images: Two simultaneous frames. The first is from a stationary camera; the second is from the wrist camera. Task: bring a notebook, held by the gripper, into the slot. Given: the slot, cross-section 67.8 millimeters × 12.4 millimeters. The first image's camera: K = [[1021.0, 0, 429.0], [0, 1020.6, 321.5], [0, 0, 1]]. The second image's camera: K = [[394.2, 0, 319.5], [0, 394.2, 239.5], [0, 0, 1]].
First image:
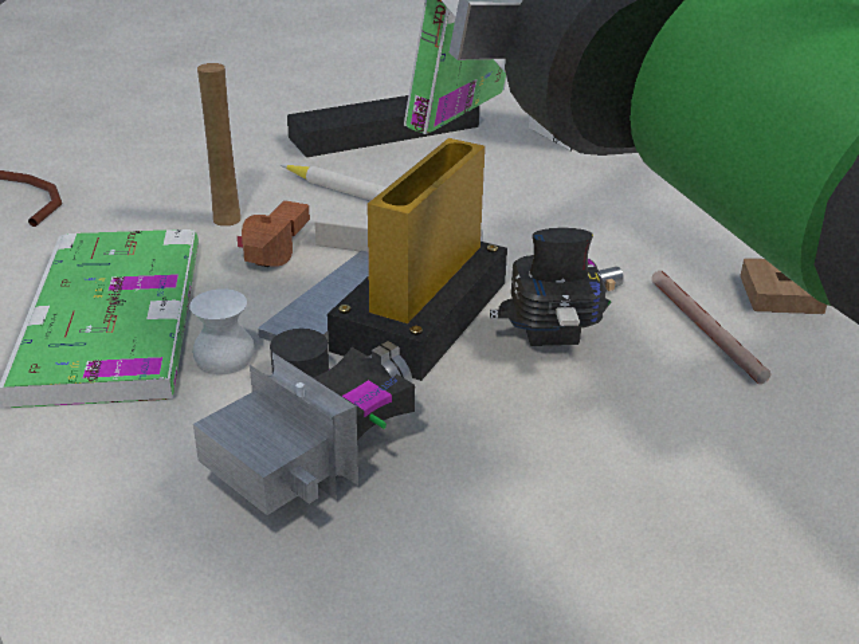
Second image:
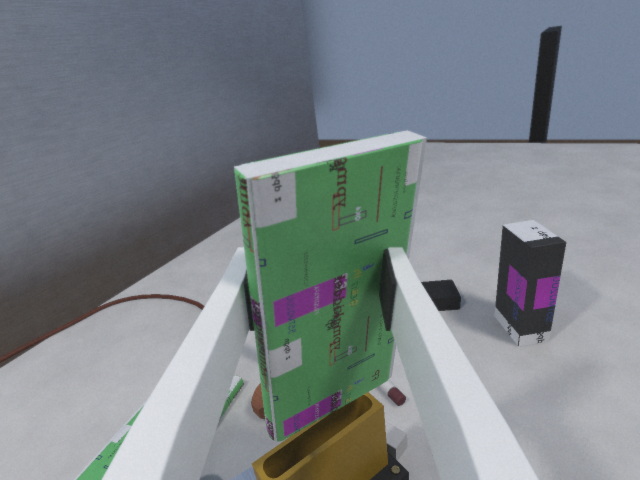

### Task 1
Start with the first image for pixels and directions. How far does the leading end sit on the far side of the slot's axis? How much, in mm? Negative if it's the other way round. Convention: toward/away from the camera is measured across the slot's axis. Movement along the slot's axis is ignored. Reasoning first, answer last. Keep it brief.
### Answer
The first image: leading end at (456, 107), slot at (429, 172)
The second image: leading end at (331, 400), slot at (320, 432)
Let g be the gap along the axis, d the offset away from the first image's camera, and s the offset to the right in the first image
s ≈ 10.3 mm
In the first image it looks 26.3 mm out along the axis: 0.9 g + 0.43 d - 0.01 s = 26.3
In the second image it looks 7.9 mm across the axis (right is positive): 0.62 d + 0.79 s = 7.9
Solving: g = 29.5 mm, d = -0.4 mm
=> -0.4
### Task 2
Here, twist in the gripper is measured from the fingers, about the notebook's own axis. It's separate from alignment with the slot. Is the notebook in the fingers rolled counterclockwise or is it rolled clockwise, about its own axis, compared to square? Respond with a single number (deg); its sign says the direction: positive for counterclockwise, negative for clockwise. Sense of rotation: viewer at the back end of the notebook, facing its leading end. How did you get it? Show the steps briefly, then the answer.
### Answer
Across its leading end, its midline runs from (444, 102) to (467, 111)
Square in the fingers, that would run from (449, 101) to (462, 112)
So it's rolled about 32° counterclockwise
=> 32
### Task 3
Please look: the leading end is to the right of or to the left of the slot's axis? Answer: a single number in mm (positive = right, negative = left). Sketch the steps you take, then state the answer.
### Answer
Leading end at (456, 107), slot at (429, 172)
Gap along the axis ≈ 29.3 mm
Pushed straight in, it lands at (454, 173)
Its miss has a component of 24.6 px right
Scale that way ≈ 2.38 px/mm
Offset = 24.6 / 2.38 = 10.3 mm
=> 10.3
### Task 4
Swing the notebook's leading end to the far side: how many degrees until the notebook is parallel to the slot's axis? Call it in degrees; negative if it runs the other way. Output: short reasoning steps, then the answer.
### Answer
If it were straight, the notebook would be seen about 68° from end-on
It's seen about 67° from end-on
Its back end leans 68 - 67 = 1° to the near side, so its leading end points to the far side
=> -1
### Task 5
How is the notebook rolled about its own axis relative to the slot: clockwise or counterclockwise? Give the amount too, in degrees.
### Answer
4° clockwise
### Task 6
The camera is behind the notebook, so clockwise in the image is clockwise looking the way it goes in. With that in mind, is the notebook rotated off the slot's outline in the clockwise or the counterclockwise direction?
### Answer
It's rotated off in the clockwise direction.
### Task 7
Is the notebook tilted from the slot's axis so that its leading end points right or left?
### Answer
Left
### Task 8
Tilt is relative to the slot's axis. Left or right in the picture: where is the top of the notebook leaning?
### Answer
Right
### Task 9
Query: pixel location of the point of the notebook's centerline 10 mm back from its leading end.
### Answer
(460, 83)
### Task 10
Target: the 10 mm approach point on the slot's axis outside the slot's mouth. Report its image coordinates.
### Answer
(429, 150)
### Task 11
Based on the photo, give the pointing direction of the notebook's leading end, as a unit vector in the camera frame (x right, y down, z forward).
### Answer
[-0.17, 0.81, 0.57]
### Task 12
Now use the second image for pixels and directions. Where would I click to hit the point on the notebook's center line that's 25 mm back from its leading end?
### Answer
(332, 365)
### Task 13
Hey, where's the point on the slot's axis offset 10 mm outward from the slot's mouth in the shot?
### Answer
(318, 419)
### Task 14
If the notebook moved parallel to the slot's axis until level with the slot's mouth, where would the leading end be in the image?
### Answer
(337, 440)
